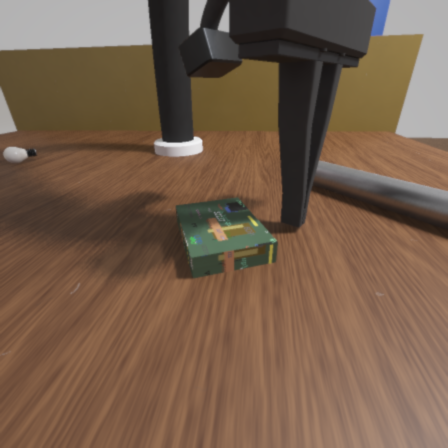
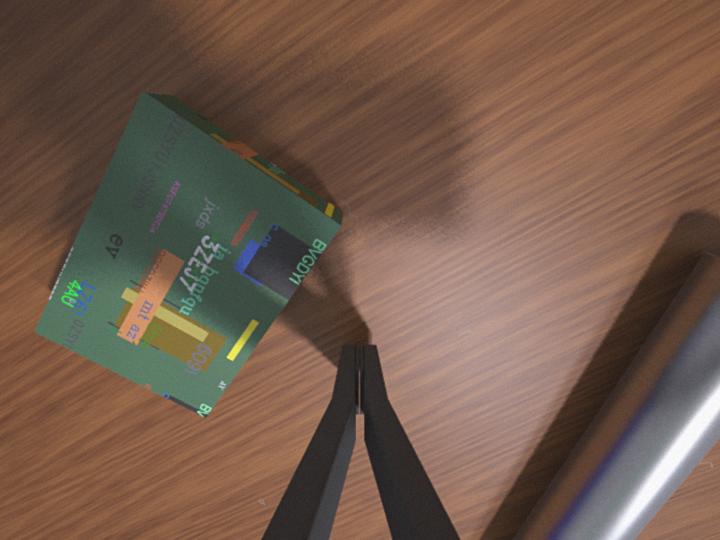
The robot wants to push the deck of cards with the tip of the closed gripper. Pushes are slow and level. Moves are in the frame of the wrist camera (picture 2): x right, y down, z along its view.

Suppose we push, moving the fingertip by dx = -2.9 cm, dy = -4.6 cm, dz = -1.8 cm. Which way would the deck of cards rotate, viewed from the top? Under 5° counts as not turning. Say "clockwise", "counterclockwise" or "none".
counterclockwise

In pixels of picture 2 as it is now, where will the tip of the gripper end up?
(263, 229)

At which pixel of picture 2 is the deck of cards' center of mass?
(191, 271)

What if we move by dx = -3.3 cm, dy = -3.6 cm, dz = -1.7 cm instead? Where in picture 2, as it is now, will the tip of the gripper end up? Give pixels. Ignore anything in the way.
(252, 262)
